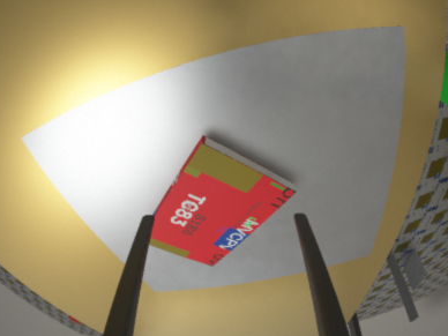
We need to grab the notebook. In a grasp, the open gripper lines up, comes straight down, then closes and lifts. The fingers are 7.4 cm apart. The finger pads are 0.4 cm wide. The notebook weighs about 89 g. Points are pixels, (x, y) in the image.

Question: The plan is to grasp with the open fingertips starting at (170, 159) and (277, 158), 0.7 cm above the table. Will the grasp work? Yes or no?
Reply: No
